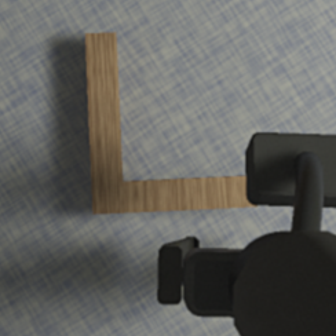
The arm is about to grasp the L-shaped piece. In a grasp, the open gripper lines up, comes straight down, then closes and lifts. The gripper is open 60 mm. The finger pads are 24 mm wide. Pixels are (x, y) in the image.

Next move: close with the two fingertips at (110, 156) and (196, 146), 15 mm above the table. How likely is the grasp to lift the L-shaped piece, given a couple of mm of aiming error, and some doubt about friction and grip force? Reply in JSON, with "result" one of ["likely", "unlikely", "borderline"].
{"result": "unlikely"}
